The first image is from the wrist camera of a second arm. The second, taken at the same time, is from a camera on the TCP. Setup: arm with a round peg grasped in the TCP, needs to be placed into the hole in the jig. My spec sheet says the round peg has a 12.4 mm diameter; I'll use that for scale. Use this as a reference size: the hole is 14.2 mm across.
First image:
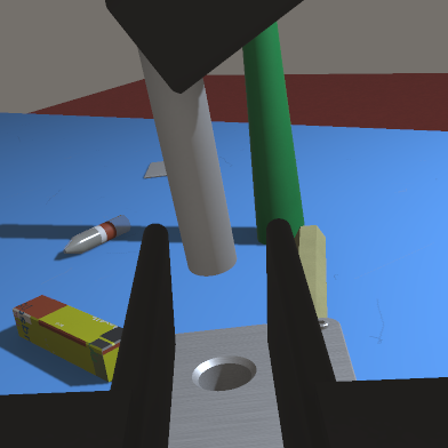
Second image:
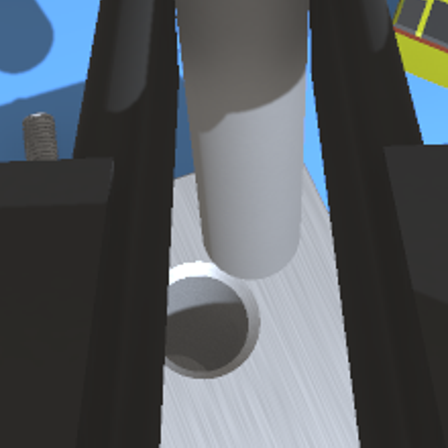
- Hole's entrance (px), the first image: (224, 372)
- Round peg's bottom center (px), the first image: (212, 262)
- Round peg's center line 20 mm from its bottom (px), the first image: (197, 191)
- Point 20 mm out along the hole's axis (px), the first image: (214, 304)
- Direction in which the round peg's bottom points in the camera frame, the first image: [0.17, 0.84, 0.51]
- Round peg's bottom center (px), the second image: (251, 231)
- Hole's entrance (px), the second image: (201, 318)
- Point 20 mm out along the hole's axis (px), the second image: (220, 264)
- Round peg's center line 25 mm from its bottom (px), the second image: (247, 144)
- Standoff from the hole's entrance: 30.7 mm
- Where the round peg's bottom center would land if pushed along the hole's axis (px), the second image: (218, 319)
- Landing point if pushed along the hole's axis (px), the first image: (227, 367)

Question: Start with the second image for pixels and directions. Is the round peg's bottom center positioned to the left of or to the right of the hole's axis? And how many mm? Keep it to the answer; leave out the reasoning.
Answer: Right, 2.4 mm

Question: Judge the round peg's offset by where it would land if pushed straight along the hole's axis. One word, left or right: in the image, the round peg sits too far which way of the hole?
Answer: right

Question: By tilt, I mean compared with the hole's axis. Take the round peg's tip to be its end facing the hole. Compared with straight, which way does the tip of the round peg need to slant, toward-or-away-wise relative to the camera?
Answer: Toward the camera

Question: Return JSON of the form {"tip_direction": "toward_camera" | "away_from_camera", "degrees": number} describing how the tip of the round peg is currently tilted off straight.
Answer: {"tip_direction": "away_from_camera", "degrees": 5}

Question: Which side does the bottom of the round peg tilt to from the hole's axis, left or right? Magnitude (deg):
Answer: Right, 9°

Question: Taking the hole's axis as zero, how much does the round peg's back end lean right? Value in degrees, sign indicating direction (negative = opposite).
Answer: -9

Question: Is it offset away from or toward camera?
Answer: Away

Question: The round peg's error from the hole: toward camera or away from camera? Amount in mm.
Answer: Away from camera, 0.8 mm.

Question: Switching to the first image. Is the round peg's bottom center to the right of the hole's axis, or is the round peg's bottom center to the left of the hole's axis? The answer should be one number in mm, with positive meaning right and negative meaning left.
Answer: 1.2

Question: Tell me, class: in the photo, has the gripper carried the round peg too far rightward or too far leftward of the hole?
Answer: It has carried it too far rightward.
